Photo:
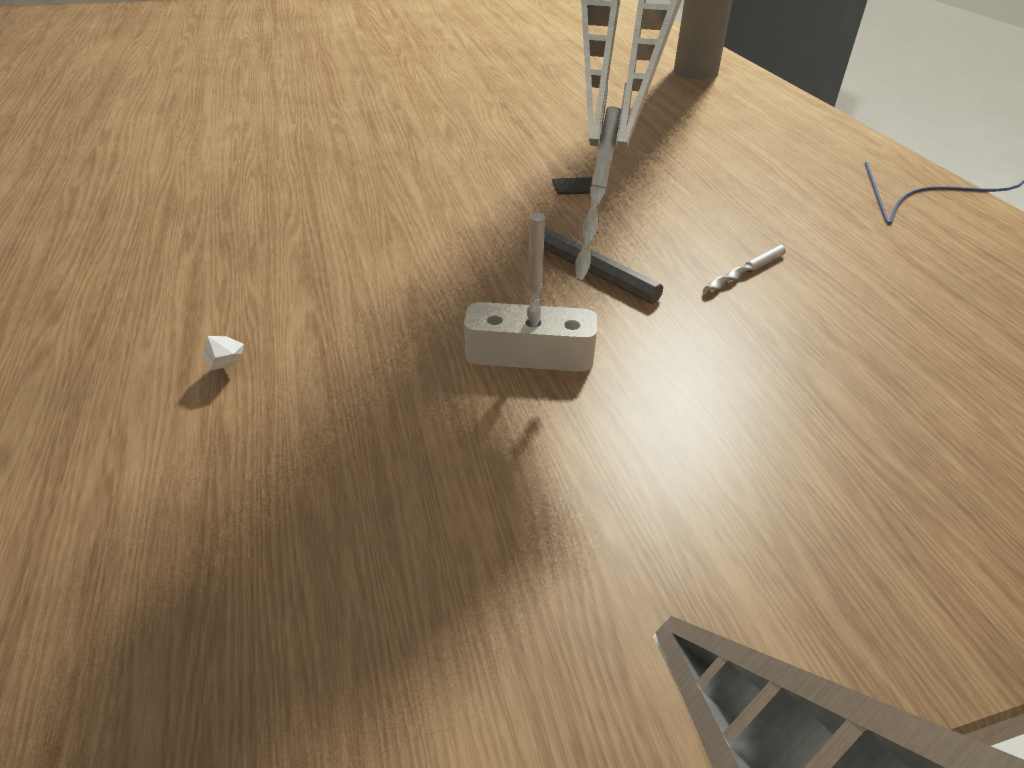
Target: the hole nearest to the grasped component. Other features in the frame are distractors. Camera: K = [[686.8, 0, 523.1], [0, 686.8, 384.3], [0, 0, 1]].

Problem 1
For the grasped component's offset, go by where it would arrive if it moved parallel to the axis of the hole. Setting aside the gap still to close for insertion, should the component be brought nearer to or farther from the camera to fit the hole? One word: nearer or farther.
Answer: nearer

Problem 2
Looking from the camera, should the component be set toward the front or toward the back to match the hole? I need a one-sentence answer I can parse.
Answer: It should be set toward the front.

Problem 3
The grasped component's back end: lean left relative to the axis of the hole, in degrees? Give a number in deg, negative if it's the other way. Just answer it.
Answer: -7

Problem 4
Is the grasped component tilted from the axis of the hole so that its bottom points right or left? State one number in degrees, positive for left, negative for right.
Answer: +7

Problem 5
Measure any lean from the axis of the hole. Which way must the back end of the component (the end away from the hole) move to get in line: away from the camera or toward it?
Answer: Toward it

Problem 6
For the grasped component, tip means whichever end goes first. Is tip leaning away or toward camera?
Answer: toward

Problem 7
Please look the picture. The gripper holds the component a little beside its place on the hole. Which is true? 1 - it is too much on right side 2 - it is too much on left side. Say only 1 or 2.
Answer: 1

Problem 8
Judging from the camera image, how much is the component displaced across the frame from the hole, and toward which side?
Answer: 2 mm toward the right

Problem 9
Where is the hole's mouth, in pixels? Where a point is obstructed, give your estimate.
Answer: [572, 324]

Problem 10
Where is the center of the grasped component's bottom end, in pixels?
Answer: [579, 278]

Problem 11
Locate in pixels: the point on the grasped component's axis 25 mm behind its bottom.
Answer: [590, 223]

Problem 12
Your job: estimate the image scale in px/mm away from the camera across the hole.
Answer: 1.2

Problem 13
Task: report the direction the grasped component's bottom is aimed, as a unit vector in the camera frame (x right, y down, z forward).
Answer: [-0.18, 0.95, 0.26]

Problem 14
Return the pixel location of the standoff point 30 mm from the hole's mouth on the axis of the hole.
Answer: [576, 271]

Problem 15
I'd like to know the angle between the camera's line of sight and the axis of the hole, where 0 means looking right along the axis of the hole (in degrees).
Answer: 55°

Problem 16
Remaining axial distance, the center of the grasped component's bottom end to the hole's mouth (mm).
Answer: 25 mm

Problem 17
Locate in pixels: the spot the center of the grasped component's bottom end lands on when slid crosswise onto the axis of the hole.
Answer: [575, 280]

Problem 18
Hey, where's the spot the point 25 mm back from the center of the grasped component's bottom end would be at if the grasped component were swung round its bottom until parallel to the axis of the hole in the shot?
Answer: [584, 229]

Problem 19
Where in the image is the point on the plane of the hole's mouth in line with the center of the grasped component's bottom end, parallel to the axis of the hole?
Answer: [575, 322]
